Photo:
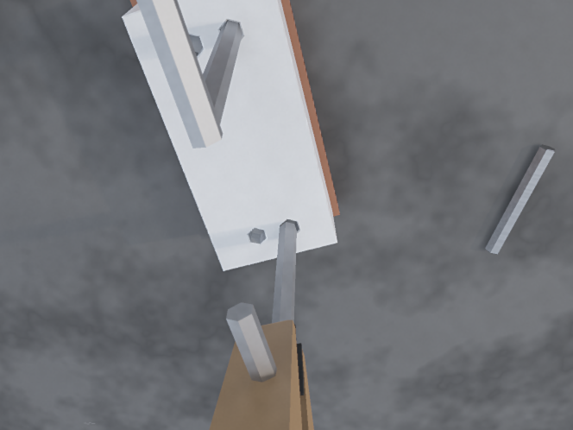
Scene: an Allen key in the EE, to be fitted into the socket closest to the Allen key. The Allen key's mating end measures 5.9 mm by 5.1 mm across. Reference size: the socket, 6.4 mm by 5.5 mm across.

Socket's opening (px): (289,228)
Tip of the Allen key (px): (288,229)
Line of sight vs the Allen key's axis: 29°

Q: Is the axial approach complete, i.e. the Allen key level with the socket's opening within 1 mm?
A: Yes
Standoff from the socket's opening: 0 mm
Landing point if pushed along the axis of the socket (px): (288,228)

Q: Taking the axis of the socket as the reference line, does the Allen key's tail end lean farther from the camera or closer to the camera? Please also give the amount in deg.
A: Farther, 1°

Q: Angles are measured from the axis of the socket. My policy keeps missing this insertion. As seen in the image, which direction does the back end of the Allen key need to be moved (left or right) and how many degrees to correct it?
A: Right, 2 degrees

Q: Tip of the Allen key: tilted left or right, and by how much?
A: Right by 2°
